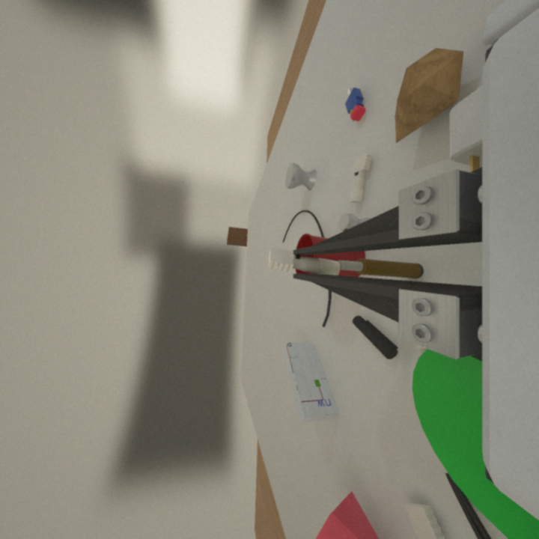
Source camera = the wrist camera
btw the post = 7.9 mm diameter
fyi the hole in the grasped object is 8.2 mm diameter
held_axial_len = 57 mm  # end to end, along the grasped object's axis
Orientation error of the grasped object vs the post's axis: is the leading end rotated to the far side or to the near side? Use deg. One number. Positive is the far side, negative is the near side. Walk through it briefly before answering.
If it were straight, the grasped object would be seen about 57° from end-on
It's seen about 66° from end-on
Its rear end leans 66 - 57 = 9° to the far side, so its leading end points to the near side
So: -9
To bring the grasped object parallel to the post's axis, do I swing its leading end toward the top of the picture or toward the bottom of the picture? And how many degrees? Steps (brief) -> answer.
Leading end at (335, 269)
50 mm back along its center line: (278, 258)
If it were straight, that would be at (279, 265)
The difference has a component of 7.0 px toward the top of the picture
At about 1.24 px/mm, that's 7.0 / 1.24 = 5.6 mm
Its rear end leans asin(5.6 / 50) = 6° that way, so its leading end points toward the bottom of the picture
So: 6° up
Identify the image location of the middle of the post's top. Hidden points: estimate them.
(339, 264)
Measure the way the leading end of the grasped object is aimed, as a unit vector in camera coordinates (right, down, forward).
[0.98, 0.19, 0.07]
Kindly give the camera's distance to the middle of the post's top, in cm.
17.9 cm
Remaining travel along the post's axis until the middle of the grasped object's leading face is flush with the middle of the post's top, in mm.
3.1 mm
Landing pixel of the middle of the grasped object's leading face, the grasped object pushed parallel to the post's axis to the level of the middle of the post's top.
(339, 270)
